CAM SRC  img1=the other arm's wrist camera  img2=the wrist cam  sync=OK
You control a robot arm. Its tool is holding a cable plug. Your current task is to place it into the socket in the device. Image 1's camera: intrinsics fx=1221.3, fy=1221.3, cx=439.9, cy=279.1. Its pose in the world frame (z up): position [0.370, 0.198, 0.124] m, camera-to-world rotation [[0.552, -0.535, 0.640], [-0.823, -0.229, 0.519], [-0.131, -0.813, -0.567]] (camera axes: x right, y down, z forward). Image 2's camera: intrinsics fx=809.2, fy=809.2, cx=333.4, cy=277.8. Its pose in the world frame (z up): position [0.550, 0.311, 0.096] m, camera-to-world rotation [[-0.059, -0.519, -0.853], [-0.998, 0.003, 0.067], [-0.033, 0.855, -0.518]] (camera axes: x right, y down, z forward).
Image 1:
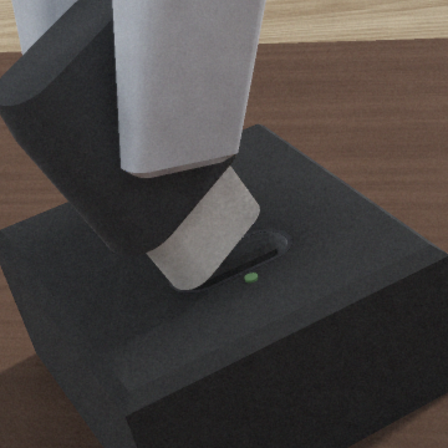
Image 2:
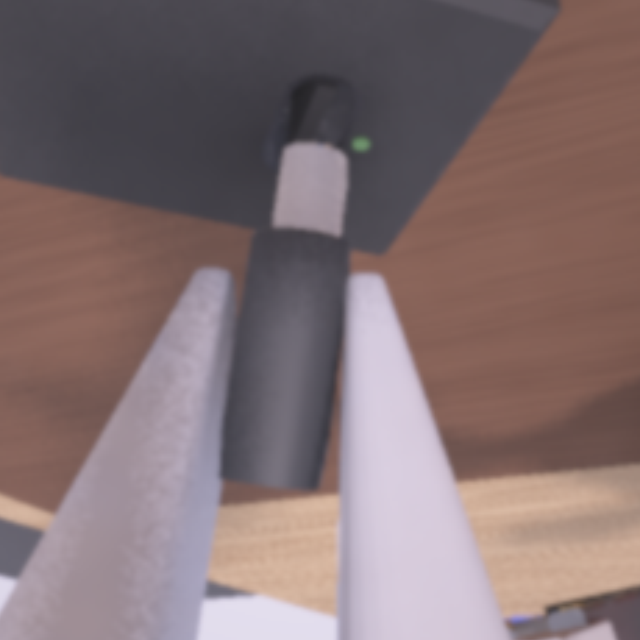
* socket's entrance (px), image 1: (231, 260)
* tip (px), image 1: (217, 245)
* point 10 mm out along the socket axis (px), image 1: (215, 204)
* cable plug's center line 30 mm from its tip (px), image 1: (100, 95)
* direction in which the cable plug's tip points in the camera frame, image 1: [0.38, 0.63, 0.67]
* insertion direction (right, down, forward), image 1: [0.13, 0.81, 0.57]
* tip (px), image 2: (316, 170)
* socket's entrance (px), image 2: (310, 129)
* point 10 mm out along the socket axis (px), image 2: (306, 192)
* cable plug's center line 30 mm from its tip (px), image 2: (283, 407)
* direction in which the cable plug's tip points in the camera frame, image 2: [0.13, -0.97, 0.22]
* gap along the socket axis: 5 mm
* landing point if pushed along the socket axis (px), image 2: (318, 142)
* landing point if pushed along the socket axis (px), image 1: (224, 270)
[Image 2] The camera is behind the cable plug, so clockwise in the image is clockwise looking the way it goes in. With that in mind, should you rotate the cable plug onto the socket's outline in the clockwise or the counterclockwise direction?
Rotate it in the clockwise direction.
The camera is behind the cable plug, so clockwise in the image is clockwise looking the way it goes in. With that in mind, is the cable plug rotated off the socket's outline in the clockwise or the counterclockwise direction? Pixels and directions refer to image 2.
It's rotated off in the counterclockwise direction.
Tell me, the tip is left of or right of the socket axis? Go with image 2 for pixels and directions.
right
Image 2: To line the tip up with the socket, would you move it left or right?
left
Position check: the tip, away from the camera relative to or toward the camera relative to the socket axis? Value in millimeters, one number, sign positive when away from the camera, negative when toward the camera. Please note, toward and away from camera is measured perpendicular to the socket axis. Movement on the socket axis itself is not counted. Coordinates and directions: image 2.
2
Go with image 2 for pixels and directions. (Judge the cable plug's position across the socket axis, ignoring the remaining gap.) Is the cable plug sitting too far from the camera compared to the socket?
Yes
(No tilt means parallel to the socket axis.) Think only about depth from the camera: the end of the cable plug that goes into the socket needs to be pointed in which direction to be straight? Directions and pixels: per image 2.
Away from the camera
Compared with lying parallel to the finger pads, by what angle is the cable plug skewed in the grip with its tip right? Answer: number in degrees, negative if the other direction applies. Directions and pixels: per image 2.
5.4
